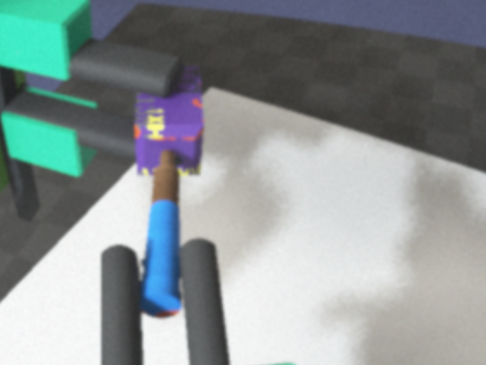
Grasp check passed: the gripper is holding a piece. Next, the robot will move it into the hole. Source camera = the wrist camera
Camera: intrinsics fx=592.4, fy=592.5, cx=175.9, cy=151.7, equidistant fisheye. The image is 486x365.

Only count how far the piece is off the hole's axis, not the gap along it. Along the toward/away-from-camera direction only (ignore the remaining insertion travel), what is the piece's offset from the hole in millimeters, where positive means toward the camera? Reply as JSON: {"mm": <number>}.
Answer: {"mm": 4}
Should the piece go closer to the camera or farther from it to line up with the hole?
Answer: Farther
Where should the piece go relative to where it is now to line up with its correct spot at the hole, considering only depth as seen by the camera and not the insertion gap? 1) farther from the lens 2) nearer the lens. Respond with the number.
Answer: 1
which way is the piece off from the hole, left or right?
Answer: left
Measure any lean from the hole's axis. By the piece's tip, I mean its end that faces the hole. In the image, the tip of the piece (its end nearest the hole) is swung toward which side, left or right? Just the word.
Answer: right
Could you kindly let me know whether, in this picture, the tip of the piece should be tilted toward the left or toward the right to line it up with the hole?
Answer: The tip should be tilted toward the left.
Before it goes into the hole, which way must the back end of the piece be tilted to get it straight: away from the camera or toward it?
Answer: The back end must be tilted 4° away from the camera.
